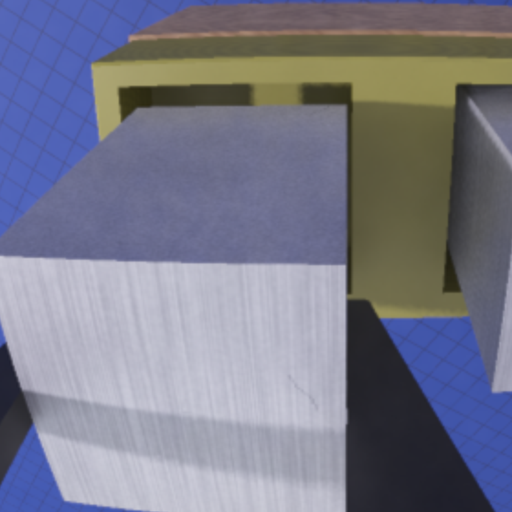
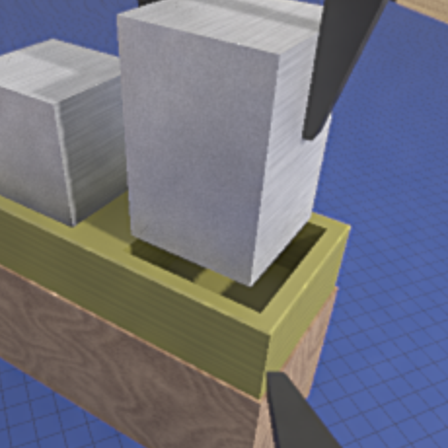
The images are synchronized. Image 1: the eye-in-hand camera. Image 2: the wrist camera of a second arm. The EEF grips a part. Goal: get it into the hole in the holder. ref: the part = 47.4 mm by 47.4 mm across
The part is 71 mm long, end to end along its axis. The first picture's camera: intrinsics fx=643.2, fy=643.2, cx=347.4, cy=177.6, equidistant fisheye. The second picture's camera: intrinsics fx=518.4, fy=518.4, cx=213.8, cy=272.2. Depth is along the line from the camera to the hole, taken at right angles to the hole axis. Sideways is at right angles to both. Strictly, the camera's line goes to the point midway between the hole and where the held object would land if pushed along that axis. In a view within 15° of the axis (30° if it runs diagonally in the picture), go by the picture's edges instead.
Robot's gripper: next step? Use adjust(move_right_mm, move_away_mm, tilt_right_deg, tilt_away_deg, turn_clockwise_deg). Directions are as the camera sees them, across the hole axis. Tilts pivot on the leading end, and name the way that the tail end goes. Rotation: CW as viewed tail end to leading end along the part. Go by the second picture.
adjust(2.3, -1.2, 0, 0, 0)
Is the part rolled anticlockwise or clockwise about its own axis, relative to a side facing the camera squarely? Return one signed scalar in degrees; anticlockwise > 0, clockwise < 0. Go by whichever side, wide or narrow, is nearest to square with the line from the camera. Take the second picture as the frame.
-28
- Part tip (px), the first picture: (245, 204)
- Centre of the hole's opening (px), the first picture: (237, 195)
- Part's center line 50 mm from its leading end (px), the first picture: (202, 325)
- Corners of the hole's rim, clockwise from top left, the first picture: (117, 86), (352, 82), (351, 294), (144, 290)
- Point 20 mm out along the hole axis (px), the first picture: (223, 232)
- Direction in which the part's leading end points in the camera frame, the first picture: [0.00, -0.37, 0.93]
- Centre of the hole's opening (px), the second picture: (229, 239)
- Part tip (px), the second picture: (224, 225)
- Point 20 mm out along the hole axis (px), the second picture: (233, 192)
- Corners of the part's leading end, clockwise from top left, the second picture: (131, 234), (204, 178), (310, 217), (250, 286)
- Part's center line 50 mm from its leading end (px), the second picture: (234, 89)
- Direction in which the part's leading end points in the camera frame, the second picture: [-0.05, 0.76, 0.65]
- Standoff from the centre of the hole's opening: 5.1 mm
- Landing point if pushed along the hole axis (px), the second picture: (223, 236)
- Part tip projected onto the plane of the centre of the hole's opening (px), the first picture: (248, 195)
